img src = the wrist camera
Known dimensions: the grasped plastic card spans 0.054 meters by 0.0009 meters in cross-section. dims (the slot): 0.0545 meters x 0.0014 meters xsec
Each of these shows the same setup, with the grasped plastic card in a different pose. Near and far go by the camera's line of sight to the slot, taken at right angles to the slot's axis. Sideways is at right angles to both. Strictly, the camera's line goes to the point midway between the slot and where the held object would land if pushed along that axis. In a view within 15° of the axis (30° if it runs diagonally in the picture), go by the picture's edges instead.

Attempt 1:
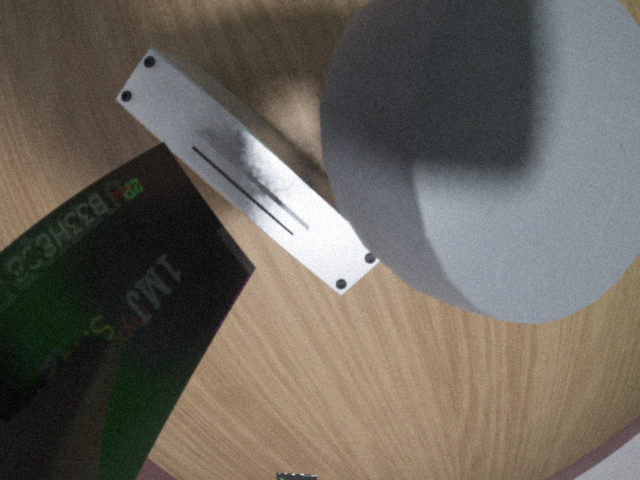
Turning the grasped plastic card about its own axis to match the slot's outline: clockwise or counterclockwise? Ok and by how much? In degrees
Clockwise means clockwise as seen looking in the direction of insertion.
Counterclockwise, 16.1°
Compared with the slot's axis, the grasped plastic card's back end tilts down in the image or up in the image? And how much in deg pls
Down, 12.2°
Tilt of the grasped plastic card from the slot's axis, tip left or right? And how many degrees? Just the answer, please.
Right, 14.1°
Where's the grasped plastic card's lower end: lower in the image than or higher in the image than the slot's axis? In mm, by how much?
Lower, 0.2 mm

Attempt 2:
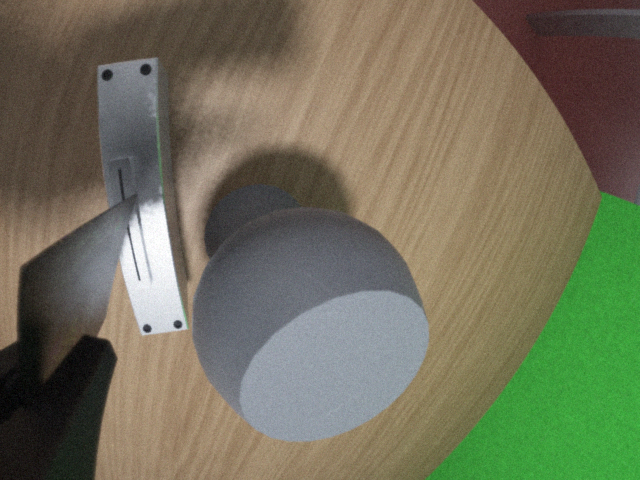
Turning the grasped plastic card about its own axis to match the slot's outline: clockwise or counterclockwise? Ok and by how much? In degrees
Counterclockwise, 26.8°
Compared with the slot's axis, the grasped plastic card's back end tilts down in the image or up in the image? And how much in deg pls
Up, 6.9°
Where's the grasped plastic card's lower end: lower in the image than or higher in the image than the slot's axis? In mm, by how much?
Lower, 4.3 mm

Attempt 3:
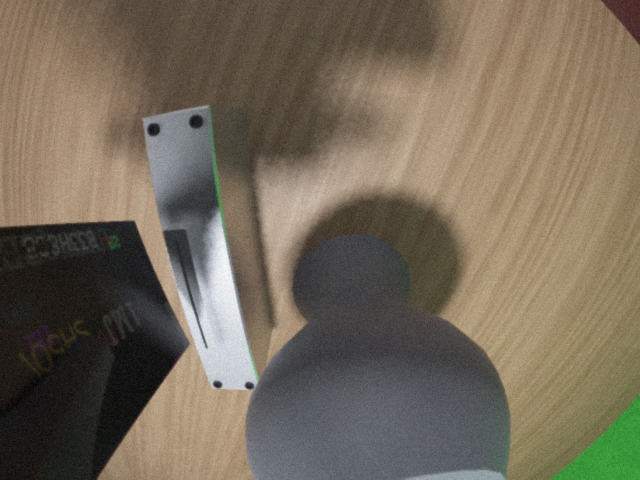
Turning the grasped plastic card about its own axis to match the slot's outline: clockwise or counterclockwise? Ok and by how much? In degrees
Clockwise, 18.4°
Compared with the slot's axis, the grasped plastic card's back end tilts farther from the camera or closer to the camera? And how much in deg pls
Closer, 17.1°
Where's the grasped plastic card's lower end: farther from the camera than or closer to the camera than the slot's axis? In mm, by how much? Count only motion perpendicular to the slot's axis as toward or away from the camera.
Closer, 3.2 mm

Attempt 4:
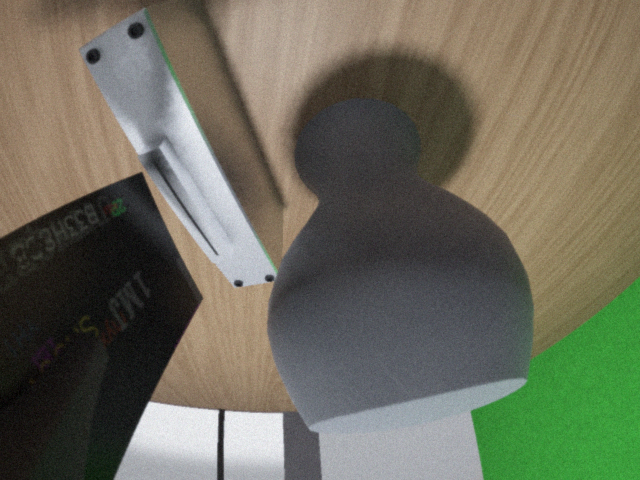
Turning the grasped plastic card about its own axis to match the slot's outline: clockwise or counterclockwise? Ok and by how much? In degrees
Clockwise, 5.1°
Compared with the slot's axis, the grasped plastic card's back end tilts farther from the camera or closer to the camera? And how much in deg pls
Closer, 21.9°
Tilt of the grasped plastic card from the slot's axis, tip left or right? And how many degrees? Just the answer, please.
Right, 15.9°

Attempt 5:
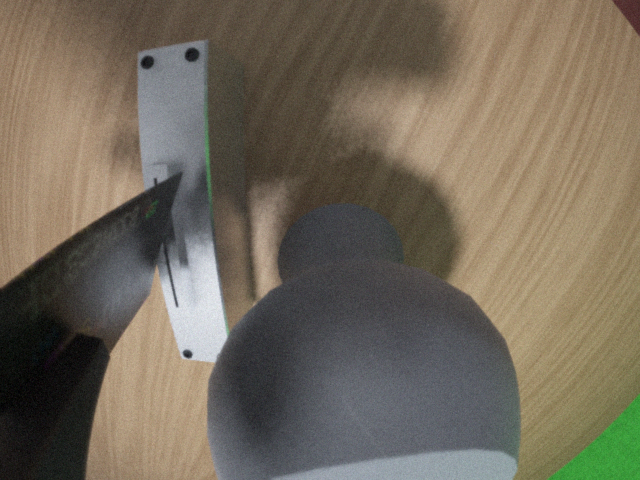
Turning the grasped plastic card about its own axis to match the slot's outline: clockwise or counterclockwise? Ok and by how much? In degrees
Counterclockwise, 24.8°
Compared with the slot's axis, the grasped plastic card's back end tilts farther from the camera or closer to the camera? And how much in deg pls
Closer, 3.0°
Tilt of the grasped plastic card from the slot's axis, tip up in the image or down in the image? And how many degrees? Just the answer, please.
Up, 2.2°
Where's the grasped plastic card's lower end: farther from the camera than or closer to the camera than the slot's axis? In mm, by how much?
Closer, 2.8 mm

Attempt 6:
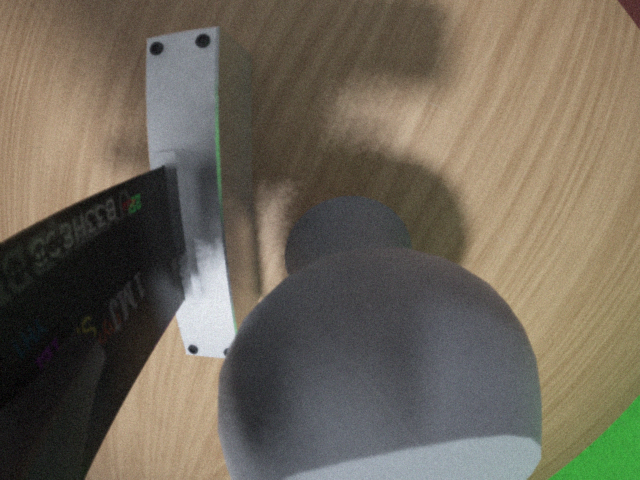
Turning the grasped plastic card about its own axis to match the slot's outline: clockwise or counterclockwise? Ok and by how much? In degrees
0.0°
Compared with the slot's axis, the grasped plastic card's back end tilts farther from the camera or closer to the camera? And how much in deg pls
0.0°
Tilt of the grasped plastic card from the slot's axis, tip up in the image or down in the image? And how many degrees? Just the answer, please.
0.0°
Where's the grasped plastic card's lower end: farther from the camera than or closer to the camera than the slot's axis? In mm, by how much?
0.0 mm
